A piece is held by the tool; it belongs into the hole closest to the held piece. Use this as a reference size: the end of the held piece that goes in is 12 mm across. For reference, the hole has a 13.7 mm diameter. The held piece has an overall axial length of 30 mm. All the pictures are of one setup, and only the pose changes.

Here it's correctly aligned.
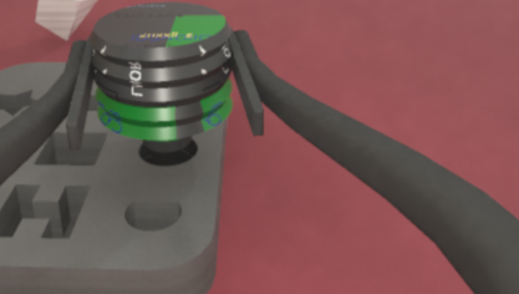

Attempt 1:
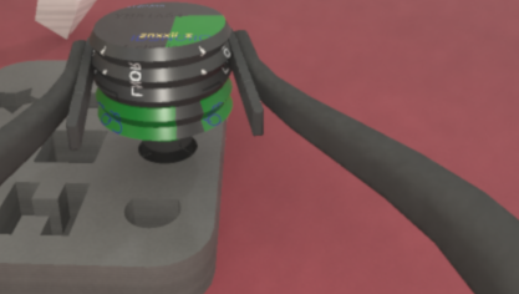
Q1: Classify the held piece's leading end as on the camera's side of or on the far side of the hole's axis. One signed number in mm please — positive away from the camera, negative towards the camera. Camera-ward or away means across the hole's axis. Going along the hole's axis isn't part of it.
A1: -0.1
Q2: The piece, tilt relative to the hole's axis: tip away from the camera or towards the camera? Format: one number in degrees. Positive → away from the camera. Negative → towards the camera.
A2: 0
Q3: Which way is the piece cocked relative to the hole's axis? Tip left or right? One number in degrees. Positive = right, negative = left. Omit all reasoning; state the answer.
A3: 0
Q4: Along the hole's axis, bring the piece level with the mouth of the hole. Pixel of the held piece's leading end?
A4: (168, 146)
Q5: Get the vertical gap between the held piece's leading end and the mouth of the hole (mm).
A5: 2.1 mm

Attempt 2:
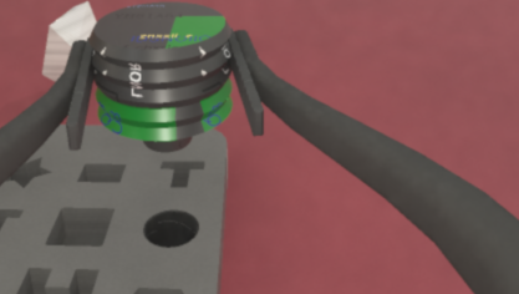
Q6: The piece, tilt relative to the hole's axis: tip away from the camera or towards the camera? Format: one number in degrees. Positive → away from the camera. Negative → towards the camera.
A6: 0
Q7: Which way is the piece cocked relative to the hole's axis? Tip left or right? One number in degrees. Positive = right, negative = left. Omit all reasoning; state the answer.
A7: 0
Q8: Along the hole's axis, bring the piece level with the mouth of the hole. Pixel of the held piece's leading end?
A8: (173, 227)
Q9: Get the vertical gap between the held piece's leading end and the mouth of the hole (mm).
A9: 26.4 mm
